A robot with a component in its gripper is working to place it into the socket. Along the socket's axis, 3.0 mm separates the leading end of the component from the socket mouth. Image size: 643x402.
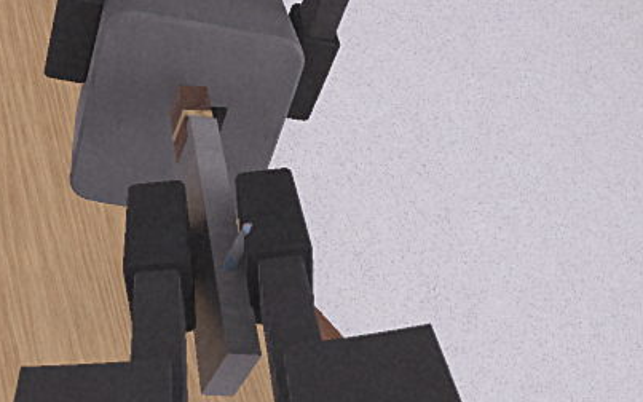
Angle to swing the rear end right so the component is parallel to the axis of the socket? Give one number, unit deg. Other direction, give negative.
-1

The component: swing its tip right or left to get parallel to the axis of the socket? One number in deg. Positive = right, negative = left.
1

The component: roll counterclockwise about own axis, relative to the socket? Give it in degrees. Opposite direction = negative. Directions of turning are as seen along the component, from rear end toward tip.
-3

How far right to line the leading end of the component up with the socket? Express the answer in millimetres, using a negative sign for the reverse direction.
3.3

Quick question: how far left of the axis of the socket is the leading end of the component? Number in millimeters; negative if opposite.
3.3
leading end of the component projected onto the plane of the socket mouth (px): [186, 90]
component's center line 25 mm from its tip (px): [204, 205]

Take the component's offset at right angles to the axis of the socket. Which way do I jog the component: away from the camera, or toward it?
away

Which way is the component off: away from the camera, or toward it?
toward
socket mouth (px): [209, 122]

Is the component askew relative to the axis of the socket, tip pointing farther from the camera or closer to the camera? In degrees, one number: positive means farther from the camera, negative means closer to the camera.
-8

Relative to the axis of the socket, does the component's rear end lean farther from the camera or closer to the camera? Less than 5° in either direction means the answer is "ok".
farther
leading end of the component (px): [187, 99]
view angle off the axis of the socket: 34°
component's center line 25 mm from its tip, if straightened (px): [197, 188]
